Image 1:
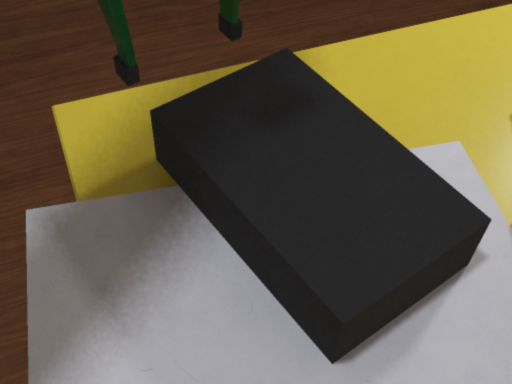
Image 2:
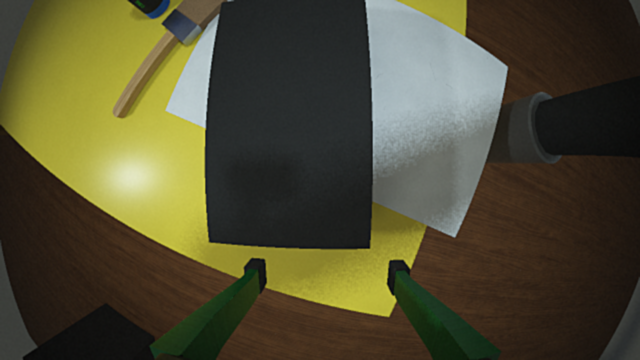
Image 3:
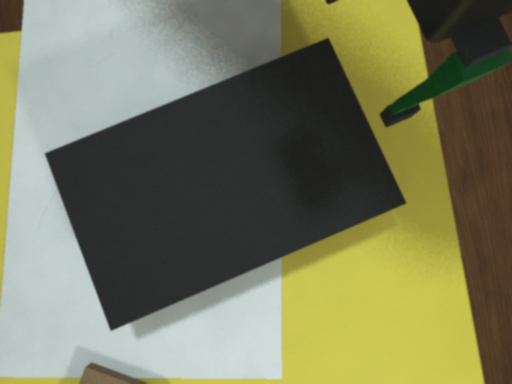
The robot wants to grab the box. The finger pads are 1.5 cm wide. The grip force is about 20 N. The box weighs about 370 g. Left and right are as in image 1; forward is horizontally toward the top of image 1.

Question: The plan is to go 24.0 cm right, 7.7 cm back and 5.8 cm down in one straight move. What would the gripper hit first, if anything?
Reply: The box
